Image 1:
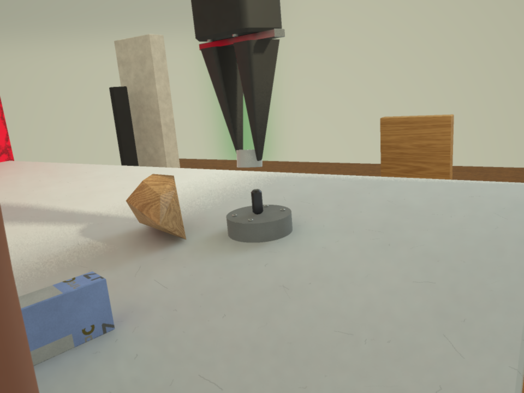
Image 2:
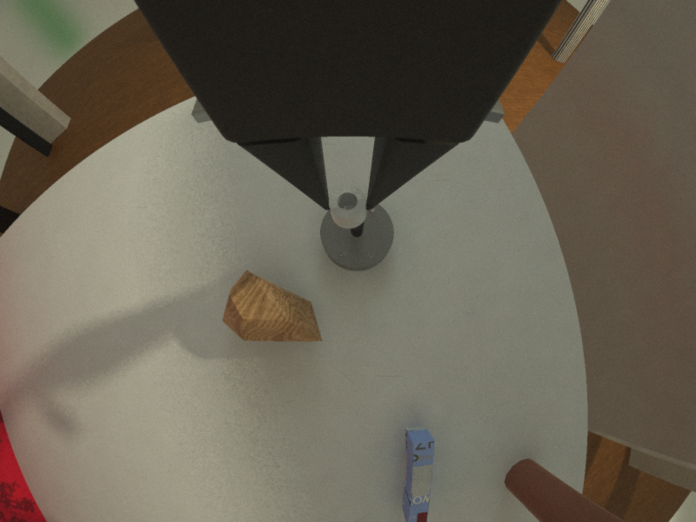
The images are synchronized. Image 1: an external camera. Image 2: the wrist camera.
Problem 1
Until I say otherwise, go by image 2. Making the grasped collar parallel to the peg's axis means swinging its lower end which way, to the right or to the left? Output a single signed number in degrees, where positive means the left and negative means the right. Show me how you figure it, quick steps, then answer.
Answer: Lower end at [349, 213]
10 mm back along its center line: [348, 205]
If it were straight, that would be at [349, 207]
The difference has a component of 1.0 px to the left
At about 1.61 px/mm, that's 1.0 / 1.61 = 0.6 mm
Its rear end leans asin(0.6 / 10) = 3° that way, so its lower end points to the right
Final answer: +3

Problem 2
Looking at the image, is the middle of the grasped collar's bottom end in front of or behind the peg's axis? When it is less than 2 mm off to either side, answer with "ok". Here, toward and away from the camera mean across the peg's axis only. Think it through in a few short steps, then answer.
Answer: Image 2: lower end at [349, 213], peg at [357, 222]
Image 1: lower end at [249, 166], peg at [256, 189]
Let g be the gap along the axis, d the offset away from image 2's camera, and s the offset to the right in image 2
s ≈ -5.7 mm
In image 2 it looks 6.1 mm out along the axis: 0.33 g + 0.94 d + 0.04 s = 6.1
In image 1 it looks 21.1 mm out along the axis: 0.97 g + 0.14 d - 0.17 s = 21.1
Solving: g = 20.8 mm, d = -0.6 mm
Final answer: ok

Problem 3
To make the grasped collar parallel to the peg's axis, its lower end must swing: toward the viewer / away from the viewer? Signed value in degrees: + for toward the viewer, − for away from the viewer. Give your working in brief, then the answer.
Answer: If it were straight, the grasped collar would be seen about 21° from end-on
It's seen about 29° from end-on
Its rear end leans 29 - 21 = 8° away from the viewer, so its lower end points toward the viewer
Final answer: -8

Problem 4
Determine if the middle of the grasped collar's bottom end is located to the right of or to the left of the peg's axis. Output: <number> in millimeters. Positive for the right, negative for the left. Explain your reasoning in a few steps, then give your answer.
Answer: Lower end at [349, 213], peg at [357, 222]
Gap along the axis ≈ 20.7 mm
Pushed straight on, it lands at [349, 223]
Its miss has a component of 7.8 px to the left
Scale that way ≈ 1.37 px/mm
Offset = 7.8 / 1.37 = 5.7 mm
Final answer: -5.7
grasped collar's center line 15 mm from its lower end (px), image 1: [249, 150]
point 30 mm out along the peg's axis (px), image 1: [253, 157]
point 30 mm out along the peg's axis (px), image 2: [358, 207]
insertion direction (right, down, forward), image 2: [0.01, 0.19, 0.98]
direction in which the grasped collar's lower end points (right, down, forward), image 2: [0.08, 0.31, 0.95]
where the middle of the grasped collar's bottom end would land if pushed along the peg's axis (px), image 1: [251, 189]

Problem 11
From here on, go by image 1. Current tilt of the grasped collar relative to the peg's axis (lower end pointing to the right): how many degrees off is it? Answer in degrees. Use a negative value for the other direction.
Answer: -3
